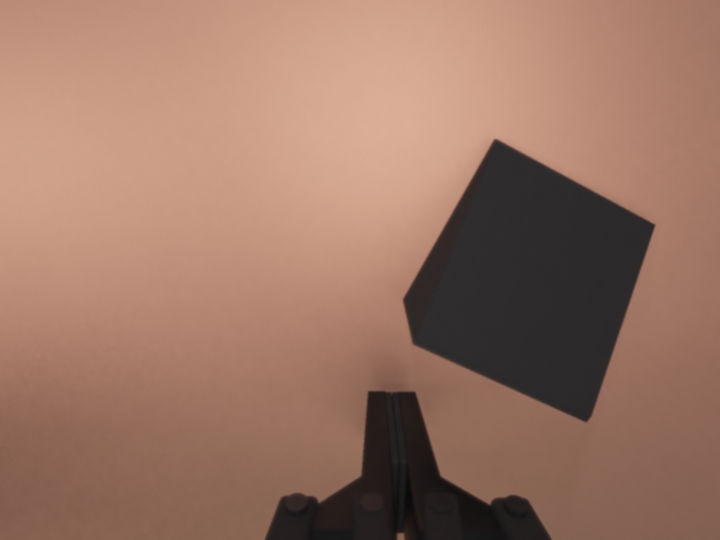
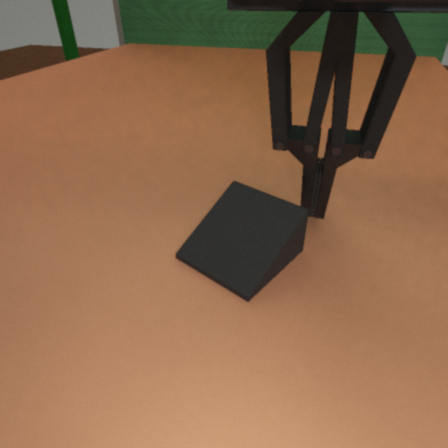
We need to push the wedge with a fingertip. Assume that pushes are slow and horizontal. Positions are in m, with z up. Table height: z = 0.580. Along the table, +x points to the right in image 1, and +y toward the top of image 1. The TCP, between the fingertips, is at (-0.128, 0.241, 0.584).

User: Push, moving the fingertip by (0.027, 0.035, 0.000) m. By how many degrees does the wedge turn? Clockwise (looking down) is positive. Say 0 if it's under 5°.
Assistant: 0

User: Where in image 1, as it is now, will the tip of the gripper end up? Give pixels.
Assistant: (491, 315)
